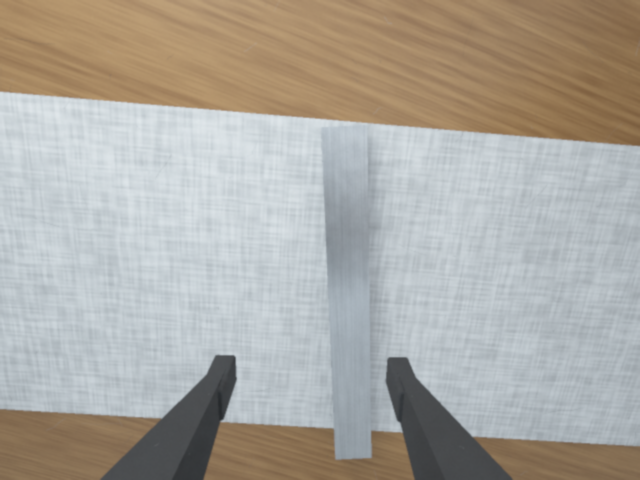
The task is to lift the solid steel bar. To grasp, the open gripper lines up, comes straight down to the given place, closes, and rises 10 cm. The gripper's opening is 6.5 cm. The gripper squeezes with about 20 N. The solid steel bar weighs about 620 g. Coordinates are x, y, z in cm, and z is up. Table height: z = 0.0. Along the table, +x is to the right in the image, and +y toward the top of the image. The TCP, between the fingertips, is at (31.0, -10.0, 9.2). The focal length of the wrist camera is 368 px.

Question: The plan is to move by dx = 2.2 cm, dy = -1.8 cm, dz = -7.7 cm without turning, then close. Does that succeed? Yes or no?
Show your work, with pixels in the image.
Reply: Open fingertips: (297, 321) and (397, 323)
Their height above the table: 1.5 cm
Way in: clear.
Between the pads: nothing. They close 0.3 cm short of it.
Answer: No

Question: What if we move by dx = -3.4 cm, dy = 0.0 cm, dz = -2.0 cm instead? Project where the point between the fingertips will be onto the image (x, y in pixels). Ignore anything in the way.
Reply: (243, 344)

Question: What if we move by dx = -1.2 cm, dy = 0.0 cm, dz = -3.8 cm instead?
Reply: (290, 326)
